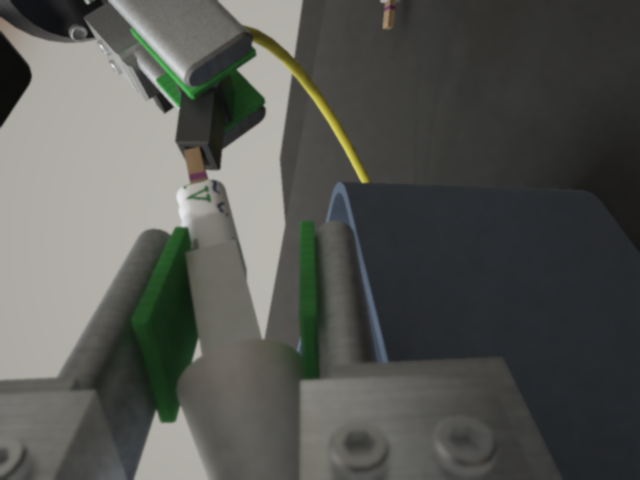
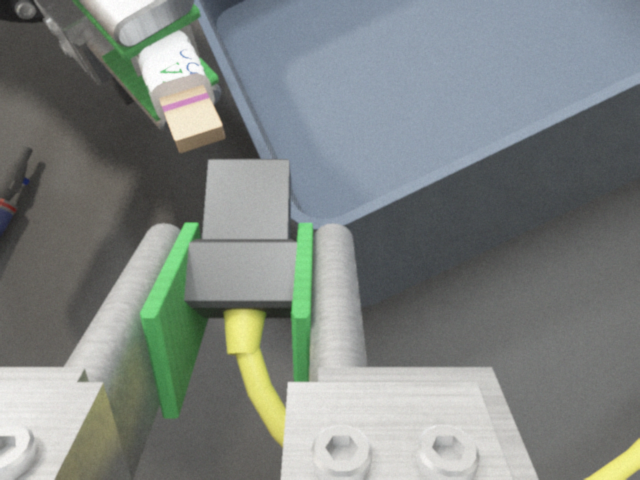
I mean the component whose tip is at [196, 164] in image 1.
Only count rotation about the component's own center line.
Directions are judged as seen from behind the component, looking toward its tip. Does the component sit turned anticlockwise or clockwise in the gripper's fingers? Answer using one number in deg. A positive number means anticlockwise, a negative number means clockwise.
2
